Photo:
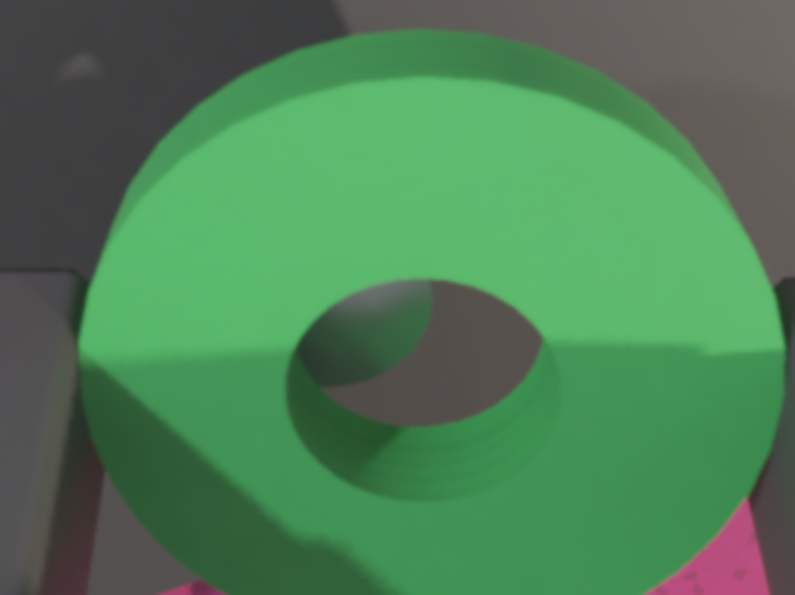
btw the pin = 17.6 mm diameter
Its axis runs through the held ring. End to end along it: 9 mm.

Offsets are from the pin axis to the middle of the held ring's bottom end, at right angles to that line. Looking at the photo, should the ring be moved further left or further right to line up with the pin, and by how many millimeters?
Further left, 7 mm
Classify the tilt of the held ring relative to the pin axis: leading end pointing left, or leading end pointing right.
right
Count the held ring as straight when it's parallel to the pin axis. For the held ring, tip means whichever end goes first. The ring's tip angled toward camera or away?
away
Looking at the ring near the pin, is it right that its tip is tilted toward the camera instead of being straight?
No
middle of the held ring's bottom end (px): (416, 325)
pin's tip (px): (334, 307)
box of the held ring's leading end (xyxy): [102, 28, 746, 568]
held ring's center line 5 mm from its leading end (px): (418, 360)
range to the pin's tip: 11.4 cm
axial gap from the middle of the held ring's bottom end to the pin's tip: 0.004 m
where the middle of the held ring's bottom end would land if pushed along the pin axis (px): (408, 299)
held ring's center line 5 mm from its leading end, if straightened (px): (427, 361)
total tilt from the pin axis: 8°
